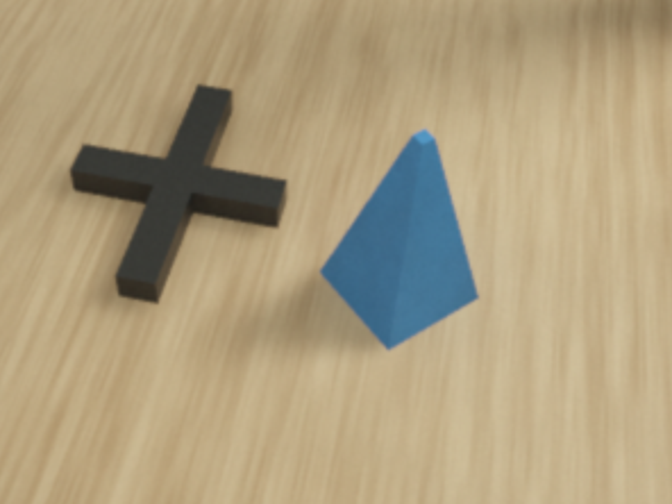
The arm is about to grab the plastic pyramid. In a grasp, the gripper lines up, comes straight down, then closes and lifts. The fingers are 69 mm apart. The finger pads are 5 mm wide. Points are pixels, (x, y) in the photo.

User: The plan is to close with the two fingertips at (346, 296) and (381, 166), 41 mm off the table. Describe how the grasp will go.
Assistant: It slips out as the fingers close.
